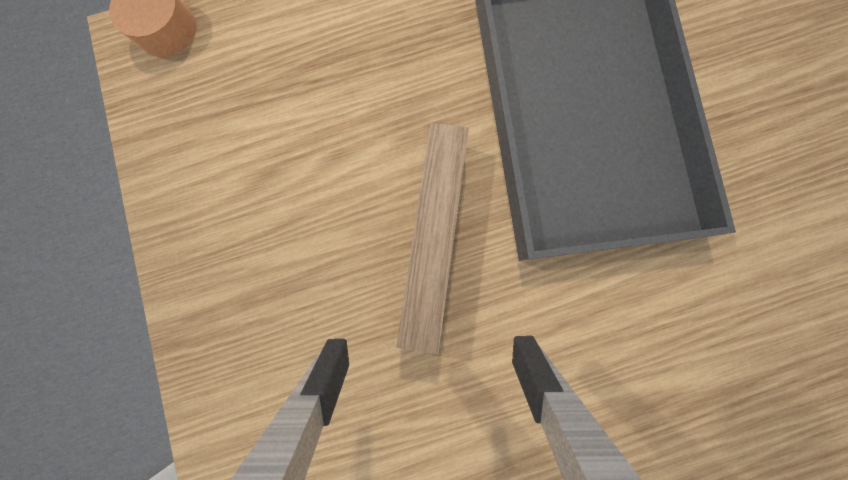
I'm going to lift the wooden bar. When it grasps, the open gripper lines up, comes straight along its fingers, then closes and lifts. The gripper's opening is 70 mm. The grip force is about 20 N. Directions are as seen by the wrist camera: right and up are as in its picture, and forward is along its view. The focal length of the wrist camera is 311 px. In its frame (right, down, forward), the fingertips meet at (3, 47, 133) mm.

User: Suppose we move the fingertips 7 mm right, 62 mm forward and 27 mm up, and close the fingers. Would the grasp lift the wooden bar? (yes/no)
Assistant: yes

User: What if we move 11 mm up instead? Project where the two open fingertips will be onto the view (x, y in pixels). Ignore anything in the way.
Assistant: (348, 325) and (512, 323)

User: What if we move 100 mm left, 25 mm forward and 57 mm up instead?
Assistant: (163, 222) and (300, 219)

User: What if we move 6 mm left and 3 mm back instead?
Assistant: (332, 354) and (499, 352)

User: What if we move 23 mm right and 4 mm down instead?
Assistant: (402, 361) and (567, 359)

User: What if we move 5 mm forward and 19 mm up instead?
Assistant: (350, 306) and (509, 303)

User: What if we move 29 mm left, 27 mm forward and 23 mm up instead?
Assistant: (304, 288) and (439, 286)

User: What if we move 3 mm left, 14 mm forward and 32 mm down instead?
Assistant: (348, 410) and (496, 408)

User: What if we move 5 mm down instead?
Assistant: (348, 363) and (512, 360)
